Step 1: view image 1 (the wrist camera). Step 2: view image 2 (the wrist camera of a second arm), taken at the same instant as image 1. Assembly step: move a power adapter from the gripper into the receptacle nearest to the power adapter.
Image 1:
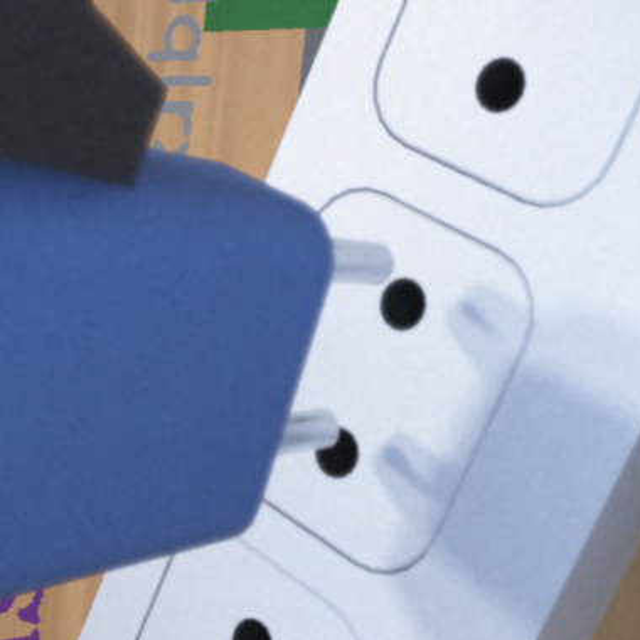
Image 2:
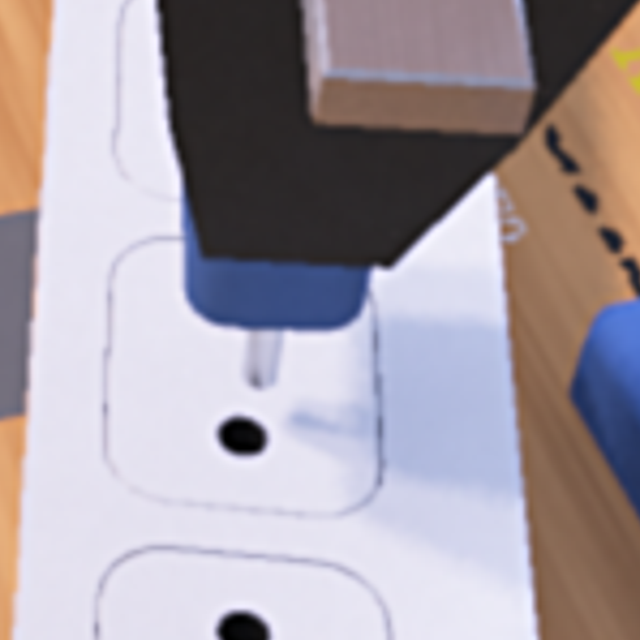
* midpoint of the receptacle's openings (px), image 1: (369, 379)
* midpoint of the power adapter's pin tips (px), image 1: (352, 347)
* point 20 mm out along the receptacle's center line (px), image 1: (254, 372)
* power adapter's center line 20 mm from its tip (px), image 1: (209, 352)
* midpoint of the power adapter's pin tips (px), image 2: (256, 305)
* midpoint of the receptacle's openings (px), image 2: (242, 370)
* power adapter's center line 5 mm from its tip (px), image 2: (259, 282)
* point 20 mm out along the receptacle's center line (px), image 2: (261, 260)
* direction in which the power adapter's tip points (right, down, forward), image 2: [0.05, 0.65, 0.76]
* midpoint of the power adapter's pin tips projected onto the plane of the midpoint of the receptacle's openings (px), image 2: (249, 344)
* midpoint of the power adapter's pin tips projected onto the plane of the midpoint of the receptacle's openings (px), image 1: (388, 351)
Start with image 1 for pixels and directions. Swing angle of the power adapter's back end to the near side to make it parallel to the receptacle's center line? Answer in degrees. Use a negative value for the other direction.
4
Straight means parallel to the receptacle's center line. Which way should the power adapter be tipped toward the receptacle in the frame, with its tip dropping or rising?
dropping
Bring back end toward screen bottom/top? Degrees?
Toward screen top, 5°
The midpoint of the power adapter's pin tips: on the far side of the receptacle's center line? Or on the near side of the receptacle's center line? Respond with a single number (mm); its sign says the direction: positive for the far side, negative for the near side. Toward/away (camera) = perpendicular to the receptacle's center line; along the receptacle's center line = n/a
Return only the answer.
-2.3
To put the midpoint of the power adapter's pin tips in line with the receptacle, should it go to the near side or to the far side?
far side
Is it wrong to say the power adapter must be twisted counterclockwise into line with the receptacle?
Yes
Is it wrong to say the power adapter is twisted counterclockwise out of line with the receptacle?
No
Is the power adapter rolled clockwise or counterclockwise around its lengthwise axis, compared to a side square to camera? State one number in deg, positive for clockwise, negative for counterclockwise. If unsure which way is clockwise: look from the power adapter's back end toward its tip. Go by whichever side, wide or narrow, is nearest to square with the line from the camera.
26
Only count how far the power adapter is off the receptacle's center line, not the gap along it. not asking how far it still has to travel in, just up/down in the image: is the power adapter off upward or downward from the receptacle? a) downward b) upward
b
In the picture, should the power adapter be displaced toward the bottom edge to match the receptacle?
Yes
